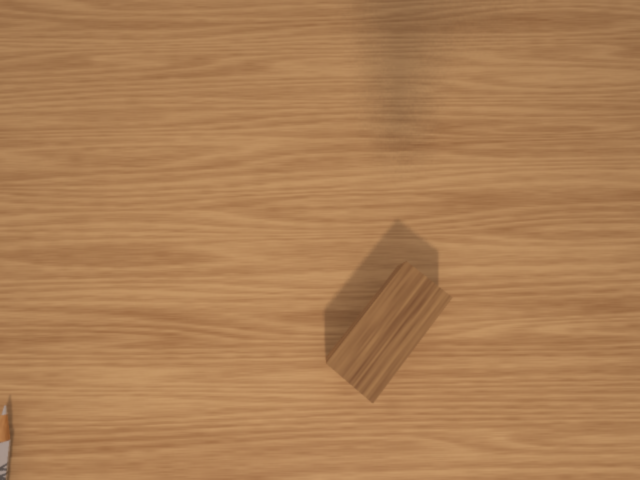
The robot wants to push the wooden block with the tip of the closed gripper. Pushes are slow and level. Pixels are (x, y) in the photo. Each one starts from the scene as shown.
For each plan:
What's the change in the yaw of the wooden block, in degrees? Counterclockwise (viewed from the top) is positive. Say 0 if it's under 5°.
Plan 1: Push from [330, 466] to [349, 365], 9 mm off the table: -17
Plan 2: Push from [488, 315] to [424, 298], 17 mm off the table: 23
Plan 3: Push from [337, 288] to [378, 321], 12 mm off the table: 0
